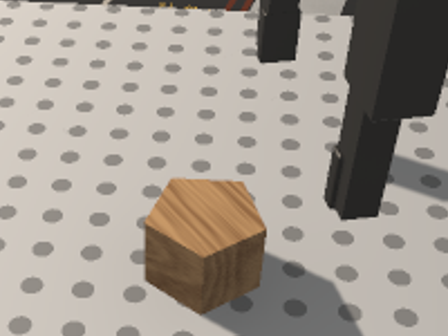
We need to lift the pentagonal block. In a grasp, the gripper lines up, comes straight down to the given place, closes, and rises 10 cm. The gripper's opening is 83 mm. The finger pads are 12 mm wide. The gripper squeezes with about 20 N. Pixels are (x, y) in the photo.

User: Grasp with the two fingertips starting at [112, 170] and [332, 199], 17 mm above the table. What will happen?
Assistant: The fingers miss it, and close on air.
